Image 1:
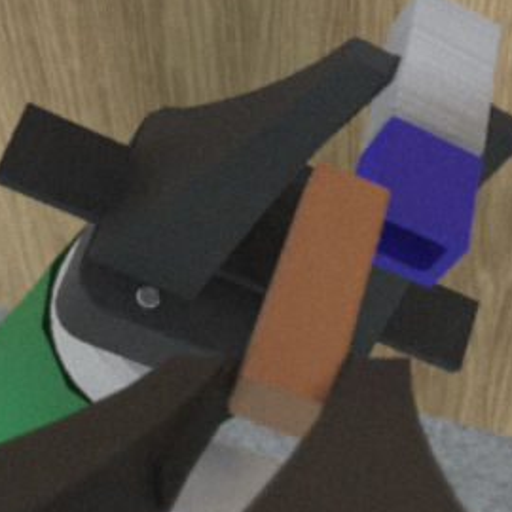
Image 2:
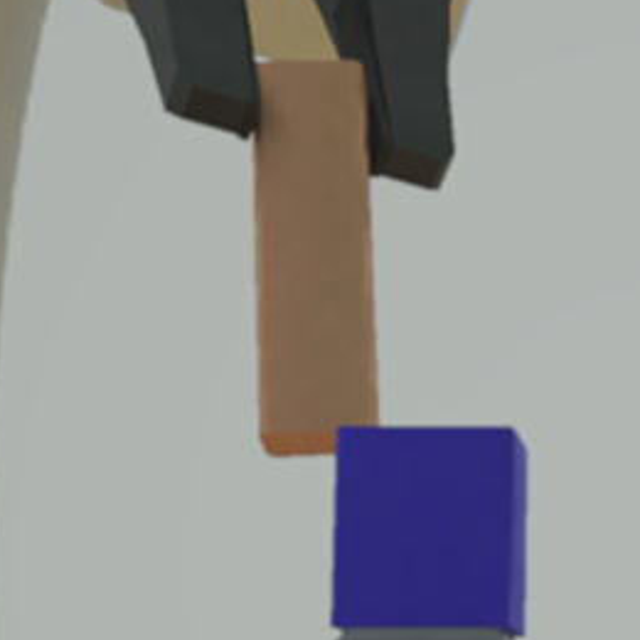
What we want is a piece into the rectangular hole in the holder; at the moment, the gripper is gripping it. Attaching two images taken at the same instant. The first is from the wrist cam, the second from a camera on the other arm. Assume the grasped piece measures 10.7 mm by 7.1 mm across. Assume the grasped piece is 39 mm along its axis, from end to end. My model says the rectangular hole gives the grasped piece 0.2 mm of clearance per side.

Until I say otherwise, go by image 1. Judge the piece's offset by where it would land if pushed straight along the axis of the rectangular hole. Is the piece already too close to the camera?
Yes

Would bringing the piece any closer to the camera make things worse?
Yes

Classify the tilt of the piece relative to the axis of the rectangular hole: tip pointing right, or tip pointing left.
Right

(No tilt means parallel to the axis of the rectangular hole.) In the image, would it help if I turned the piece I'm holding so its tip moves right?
No

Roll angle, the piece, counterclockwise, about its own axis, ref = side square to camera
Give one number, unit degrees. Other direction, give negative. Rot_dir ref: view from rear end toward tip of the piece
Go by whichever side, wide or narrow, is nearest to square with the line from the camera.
-7

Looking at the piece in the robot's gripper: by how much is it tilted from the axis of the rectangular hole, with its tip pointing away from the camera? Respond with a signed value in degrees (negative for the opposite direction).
+9

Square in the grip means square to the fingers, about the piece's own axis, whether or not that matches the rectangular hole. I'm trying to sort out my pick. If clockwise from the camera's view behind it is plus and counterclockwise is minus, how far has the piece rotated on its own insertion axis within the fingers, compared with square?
25°

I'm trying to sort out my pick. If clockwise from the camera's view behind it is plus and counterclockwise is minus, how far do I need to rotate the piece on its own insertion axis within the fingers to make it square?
-25°

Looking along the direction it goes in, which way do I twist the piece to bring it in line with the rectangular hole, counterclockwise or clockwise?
Twist it 7° clockwise.

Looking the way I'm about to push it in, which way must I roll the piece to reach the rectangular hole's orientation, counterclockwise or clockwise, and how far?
Clockwise, 7°.

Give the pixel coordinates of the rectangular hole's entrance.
x=403, y=247

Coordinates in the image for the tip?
x=347, y=193

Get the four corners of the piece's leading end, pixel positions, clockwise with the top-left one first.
x=318, y=159, x=393, y=191, x=374, y=226, x=301, y=195

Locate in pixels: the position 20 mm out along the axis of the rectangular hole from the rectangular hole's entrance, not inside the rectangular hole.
x=381, y=364

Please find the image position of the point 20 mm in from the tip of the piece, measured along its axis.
x=314, y=295

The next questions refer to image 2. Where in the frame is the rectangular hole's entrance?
x=435, y=439

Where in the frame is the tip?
x=320, y=443

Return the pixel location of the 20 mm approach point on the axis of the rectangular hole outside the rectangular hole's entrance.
x=440, y=224

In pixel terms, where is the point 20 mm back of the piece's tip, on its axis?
x=314, y=249

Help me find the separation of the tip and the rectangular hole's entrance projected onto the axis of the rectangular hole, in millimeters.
1.0

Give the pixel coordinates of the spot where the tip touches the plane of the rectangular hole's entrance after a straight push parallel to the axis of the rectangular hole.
x=320, y=453

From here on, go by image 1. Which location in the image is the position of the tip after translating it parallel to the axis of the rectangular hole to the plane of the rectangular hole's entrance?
x=348, y=188

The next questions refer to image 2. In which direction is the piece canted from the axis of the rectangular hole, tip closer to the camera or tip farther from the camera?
Closer
